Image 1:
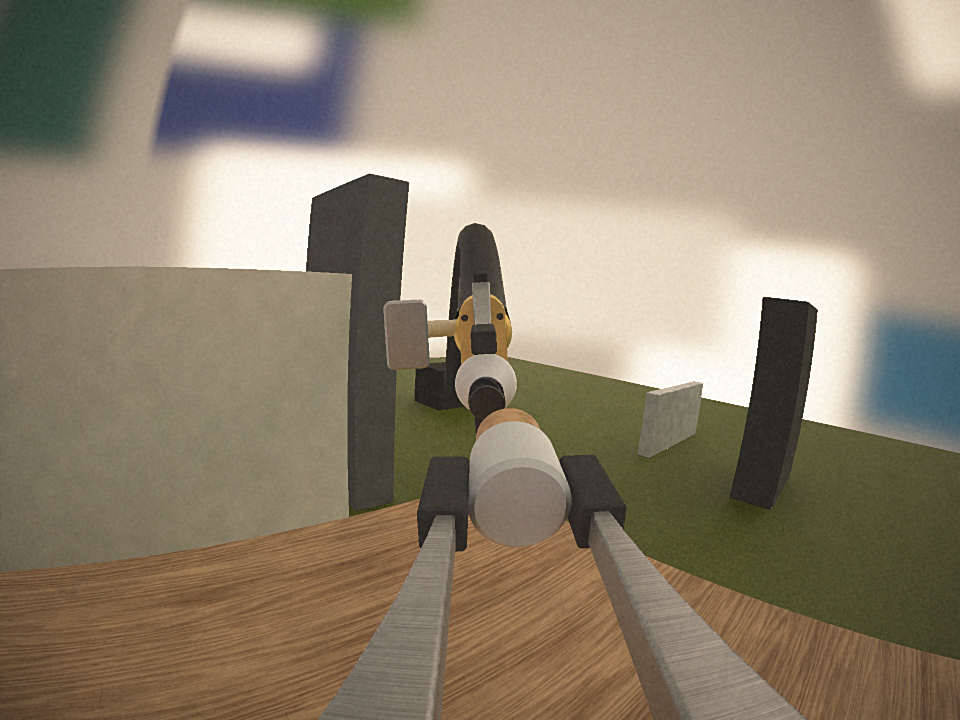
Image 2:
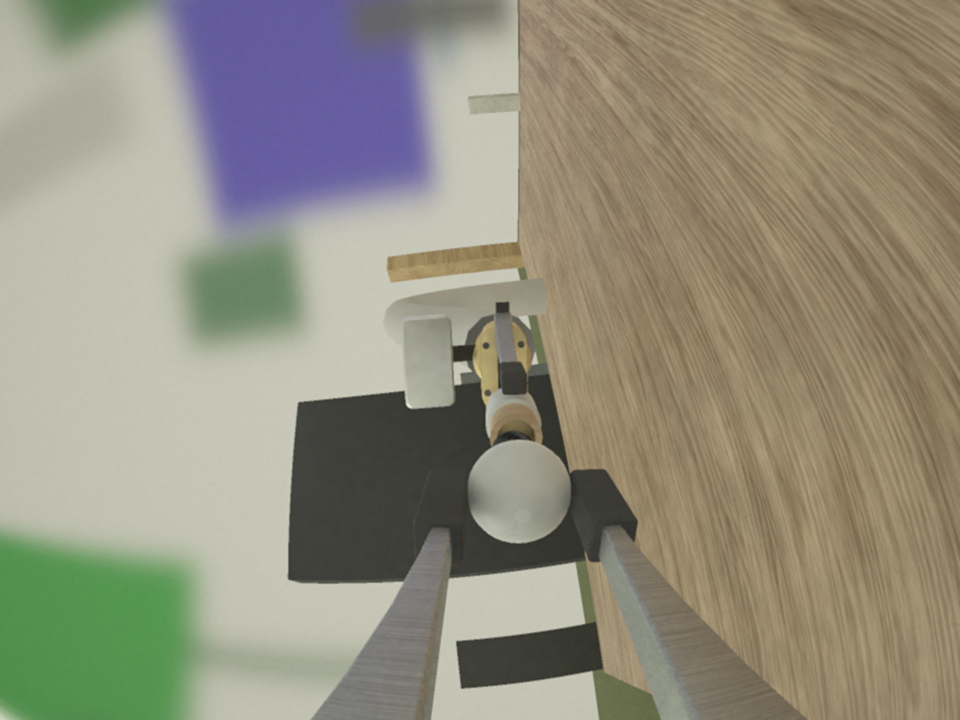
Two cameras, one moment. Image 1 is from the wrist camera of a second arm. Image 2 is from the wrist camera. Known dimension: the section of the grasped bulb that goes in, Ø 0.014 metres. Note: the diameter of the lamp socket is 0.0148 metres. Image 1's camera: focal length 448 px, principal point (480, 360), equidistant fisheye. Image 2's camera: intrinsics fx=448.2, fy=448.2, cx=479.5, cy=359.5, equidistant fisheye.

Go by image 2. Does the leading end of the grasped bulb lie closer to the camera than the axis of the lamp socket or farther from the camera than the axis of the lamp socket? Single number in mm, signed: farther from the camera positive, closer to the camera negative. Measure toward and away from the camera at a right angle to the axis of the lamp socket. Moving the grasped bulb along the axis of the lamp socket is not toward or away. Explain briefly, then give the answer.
Image 2: leading end at (512, 449), lamp socket at (516, 438)
Image 1: leading end at (486, 403), lamp socket at (508, 439)
Let g be the gap along the axis, d the offset away from image 2's camera, and s the offset to the right in image 2
s ≈ -2.0 mm
In image 2 it looks 3.4 mm out along the axis: 0.34 g + 0.94 d + 0.02 s = 3.4
In image 1 it looks 14.3 mm out along the axis: 0.37 g - 0.29 d - 0.88 s = 14.3
Solving: g = 28.6 mm, d = -6.7 mm
Final answer: -6.7
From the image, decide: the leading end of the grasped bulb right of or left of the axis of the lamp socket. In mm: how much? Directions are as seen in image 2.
left, 2.0 mm
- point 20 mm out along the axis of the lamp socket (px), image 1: (505, 419)
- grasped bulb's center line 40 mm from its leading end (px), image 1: (485, 378)
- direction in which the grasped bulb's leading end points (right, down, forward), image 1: [0.00, 0.19, -0.98]
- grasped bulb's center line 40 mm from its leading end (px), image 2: (521, 509)
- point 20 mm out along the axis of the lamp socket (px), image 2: (520, 457)
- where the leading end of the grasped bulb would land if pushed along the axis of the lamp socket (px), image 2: (508, 422)
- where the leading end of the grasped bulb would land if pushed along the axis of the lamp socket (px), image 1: (488, 430)
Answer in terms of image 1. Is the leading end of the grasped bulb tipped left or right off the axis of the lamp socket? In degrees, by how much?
0°
